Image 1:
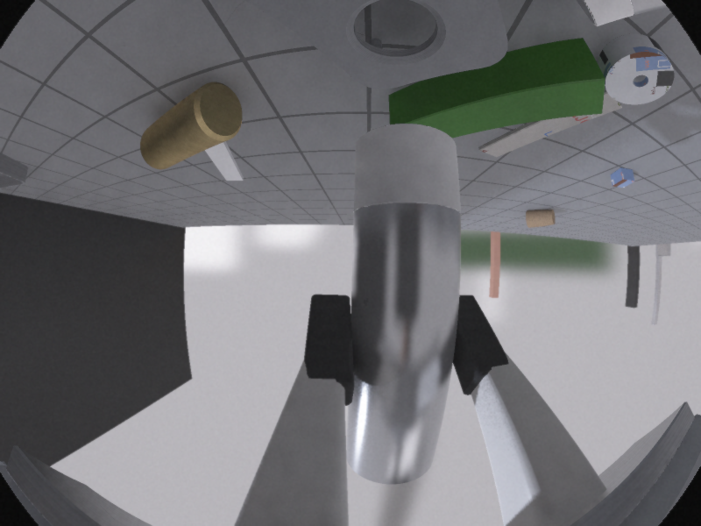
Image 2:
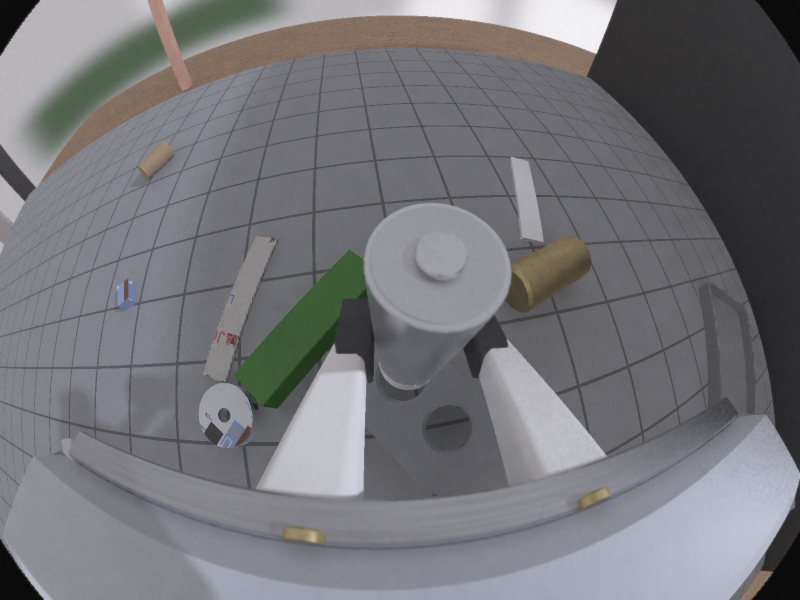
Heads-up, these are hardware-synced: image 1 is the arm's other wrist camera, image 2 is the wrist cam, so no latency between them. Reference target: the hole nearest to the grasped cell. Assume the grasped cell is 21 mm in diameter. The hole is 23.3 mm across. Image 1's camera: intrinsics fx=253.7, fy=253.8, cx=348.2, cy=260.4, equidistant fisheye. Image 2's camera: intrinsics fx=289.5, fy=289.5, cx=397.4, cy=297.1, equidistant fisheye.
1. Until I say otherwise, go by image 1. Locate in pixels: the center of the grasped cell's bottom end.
(405, 147)
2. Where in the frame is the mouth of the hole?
(396, 33)
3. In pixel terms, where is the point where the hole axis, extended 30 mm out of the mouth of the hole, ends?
(404, 116)
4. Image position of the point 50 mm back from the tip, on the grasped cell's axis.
(398, 387)
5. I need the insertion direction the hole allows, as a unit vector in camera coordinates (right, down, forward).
[0.03, -1.00, 0.01]
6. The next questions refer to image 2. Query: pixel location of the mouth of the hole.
(403, 377)
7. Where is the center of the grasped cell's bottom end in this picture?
(408, 361)
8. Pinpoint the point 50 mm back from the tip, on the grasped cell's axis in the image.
(424, 311)
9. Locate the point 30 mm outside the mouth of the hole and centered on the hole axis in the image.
(406, 365)
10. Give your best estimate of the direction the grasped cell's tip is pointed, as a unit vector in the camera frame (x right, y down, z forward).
[-0.03, 0.41, 0.91]
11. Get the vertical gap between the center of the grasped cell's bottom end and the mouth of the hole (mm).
37.9 mm
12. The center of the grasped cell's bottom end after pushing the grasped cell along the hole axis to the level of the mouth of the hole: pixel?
(403, 376)
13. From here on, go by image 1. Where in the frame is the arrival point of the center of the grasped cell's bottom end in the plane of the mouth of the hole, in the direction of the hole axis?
(396, 34)
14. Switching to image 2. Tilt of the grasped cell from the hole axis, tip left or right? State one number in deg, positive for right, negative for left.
0
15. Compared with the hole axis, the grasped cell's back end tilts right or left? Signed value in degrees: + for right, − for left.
0
